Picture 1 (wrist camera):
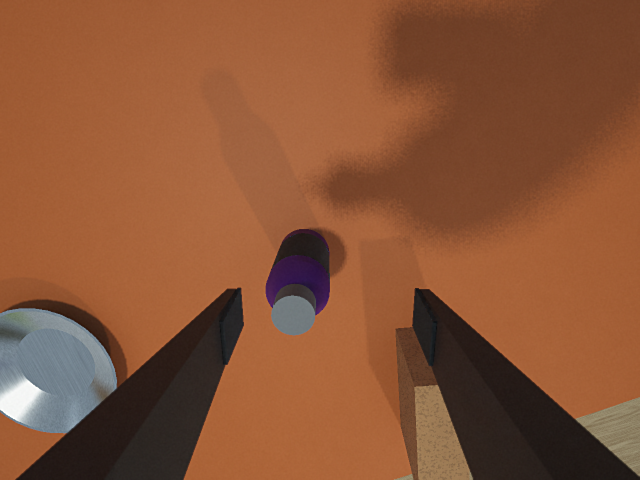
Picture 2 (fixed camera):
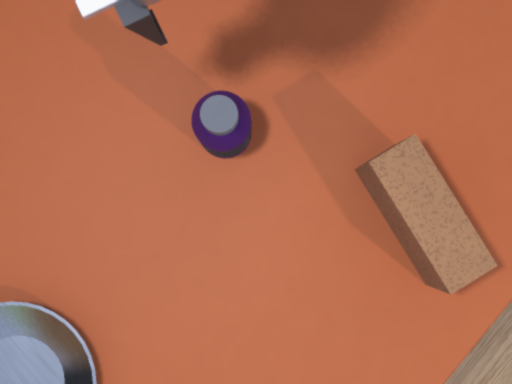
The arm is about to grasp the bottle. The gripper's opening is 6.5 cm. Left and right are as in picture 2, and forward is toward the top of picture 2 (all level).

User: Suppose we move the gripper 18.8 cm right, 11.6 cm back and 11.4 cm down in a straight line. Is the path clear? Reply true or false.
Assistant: true
